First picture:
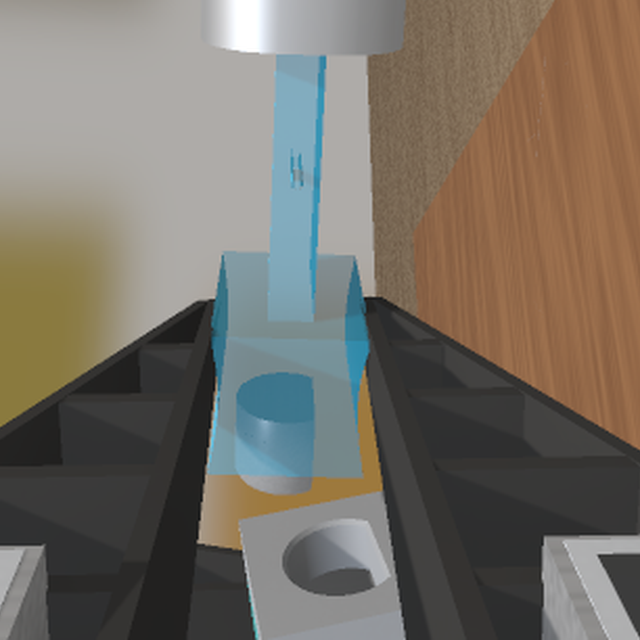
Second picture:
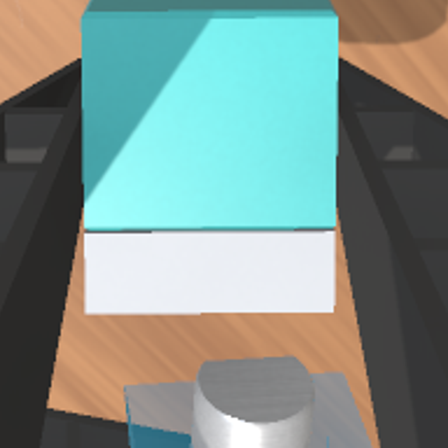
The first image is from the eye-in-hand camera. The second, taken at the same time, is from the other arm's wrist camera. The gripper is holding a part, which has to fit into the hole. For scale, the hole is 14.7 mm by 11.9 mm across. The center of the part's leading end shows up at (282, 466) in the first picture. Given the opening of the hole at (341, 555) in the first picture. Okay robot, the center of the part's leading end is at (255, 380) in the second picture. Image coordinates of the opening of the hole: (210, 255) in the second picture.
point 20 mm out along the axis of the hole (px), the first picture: (324, 417)
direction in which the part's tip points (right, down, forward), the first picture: [-0.04, 0.97, 0.26]
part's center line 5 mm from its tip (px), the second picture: (252, 419)
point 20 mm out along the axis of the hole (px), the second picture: (210, 423)
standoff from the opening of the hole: 11 mm
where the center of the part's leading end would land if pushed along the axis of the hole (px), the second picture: (256, 280)
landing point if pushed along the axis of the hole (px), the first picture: (292, 541)

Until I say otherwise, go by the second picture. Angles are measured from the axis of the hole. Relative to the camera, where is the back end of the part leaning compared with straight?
Away from the camera

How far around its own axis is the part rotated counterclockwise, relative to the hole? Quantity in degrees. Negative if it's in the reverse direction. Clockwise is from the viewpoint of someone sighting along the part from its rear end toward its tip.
-9

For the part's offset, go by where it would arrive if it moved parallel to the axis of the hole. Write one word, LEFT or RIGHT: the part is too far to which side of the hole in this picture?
RIGHT

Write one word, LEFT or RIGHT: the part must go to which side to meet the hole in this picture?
LEFT

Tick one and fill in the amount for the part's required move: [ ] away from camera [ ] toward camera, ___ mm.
Away from camera, 6 mm
